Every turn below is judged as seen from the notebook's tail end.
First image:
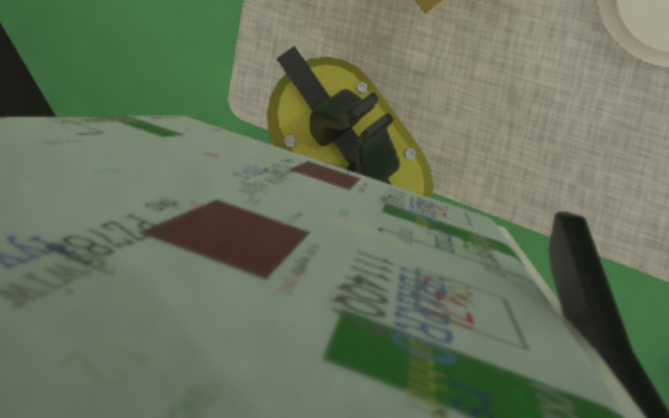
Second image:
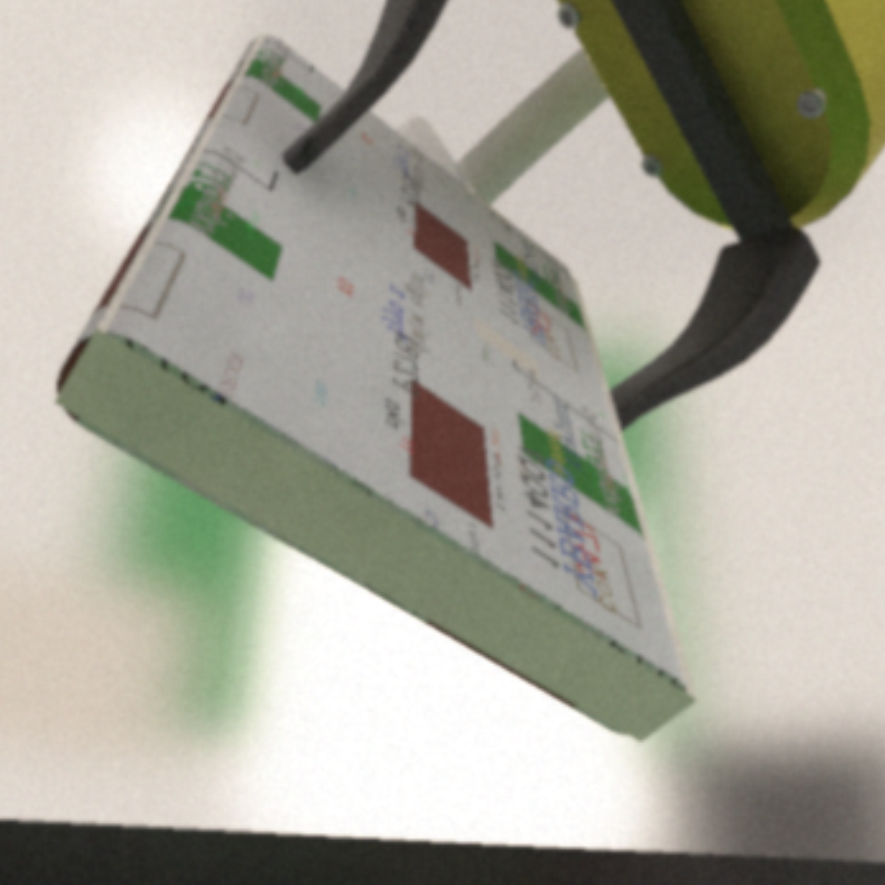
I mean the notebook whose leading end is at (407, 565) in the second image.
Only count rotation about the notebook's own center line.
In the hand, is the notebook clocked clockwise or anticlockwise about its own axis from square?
clockwise
